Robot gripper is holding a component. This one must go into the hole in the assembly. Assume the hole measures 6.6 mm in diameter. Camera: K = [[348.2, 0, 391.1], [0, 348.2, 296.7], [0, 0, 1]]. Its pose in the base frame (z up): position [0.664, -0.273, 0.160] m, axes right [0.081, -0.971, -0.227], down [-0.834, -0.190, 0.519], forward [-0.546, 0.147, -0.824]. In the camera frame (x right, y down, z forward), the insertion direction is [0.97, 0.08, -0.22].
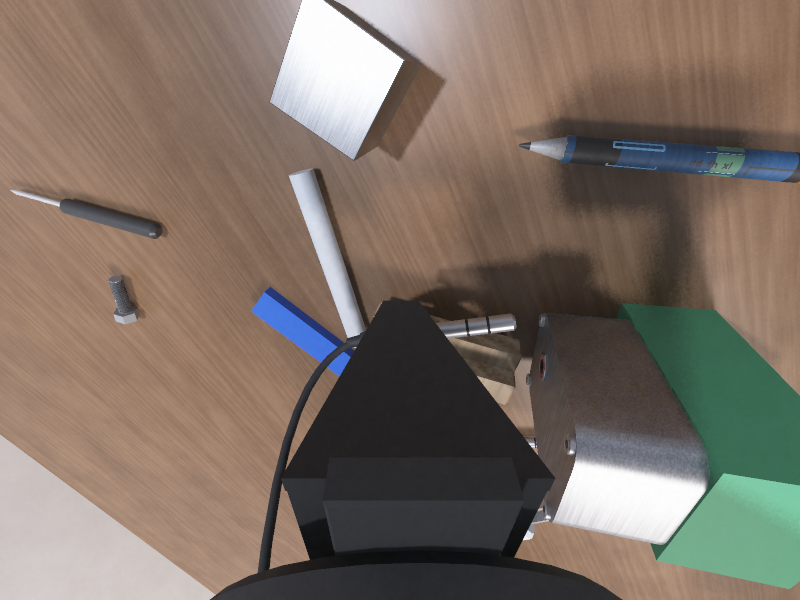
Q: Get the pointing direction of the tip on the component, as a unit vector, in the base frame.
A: [0.32, -0.94, -0.11]

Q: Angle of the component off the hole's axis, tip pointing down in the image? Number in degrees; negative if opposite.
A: -13

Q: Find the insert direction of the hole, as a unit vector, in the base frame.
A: [0.13, -0.99, 0.00]

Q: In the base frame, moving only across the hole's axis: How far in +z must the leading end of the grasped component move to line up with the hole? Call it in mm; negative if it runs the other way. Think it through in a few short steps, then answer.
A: Move down in the image ≈ 16.7 mm, along [-0.78, -0.10, 0.62]
Move away from the camera ≈ 38.5 mm, along [-0.61, -0.08, -0.79]
z: 16.7 × 0.62 + 38.5 × -0.79 = -20.1 mm
Final answer: -20.1

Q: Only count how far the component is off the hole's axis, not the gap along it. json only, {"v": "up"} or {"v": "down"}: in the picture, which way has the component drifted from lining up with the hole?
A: {"v": "up"}

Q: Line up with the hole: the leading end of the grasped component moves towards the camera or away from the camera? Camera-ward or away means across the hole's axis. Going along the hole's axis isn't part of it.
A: Away

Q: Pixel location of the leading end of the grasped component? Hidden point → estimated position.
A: [515, 321]

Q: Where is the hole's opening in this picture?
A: [541, 366]

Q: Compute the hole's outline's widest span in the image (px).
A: 15 px

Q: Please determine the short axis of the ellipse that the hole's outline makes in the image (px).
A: 3 px

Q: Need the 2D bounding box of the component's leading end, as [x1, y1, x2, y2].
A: [513, 315, 516, 327]

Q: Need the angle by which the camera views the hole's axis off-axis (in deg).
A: 79 degrees

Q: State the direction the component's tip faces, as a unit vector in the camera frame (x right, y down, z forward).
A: [0.96, -0.15, -0.22]

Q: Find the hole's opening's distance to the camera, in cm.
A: 17.5 cm

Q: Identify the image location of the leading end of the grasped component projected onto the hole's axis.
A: [501, 361]

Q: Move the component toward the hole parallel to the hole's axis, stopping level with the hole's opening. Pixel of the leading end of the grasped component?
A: [568, 326]

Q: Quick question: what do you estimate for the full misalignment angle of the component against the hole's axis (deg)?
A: 13 degrees
